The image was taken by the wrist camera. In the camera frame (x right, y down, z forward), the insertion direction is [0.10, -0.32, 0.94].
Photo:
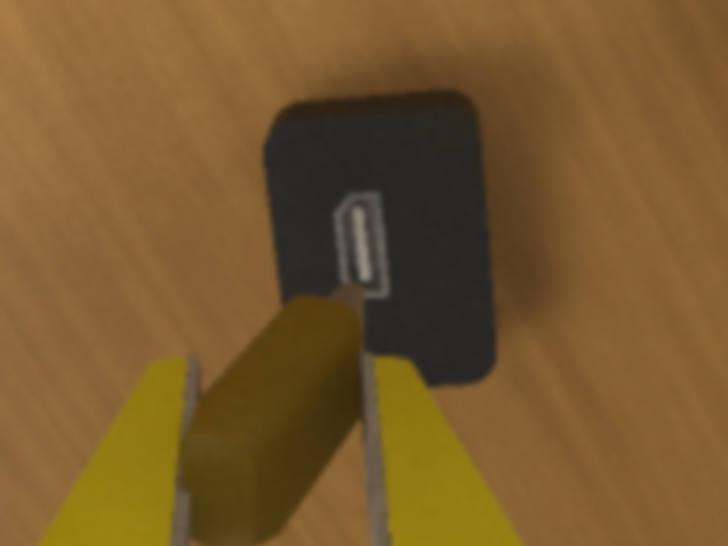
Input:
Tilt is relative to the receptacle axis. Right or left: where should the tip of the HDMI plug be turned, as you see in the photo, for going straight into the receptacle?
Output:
left
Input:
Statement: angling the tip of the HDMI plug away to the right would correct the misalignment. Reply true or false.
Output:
false
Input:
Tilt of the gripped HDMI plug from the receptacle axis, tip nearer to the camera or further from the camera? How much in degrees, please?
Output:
3 degrees nearer
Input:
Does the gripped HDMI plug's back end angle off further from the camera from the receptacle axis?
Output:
yes
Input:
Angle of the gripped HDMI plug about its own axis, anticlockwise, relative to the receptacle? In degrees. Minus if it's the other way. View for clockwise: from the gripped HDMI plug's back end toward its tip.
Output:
-7
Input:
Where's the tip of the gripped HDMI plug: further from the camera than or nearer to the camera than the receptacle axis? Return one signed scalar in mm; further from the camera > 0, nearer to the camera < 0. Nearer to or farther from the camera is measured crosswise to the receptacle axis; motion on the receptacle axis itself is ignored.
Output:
-0.3
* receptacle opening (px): (361, 246)
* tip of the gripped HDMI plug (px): (347, 332)
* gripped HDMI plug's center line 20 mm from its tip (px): (290, 403)
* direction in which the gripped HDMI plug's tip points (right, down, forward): [0.36, -0.32, 0.87]
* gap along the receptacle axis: 31.8 mm
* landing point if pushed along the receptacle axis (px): (360, 244)
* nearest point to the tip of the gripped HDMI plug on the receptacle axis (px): (348, 335)
